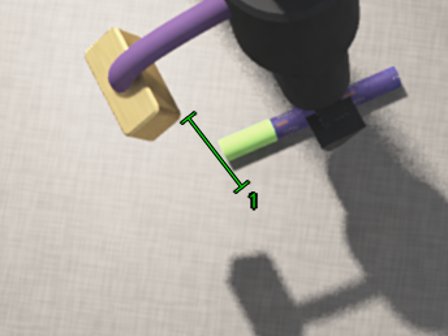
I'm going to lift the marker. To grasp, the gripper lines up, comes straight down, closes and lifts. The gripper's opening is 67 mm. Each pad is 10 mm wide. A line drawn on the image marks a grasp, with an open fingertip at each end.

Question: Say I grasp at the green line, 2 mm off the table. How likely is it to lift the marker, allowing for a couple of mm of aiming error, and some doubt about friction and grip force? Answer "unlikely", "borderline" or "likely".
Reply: unlikely
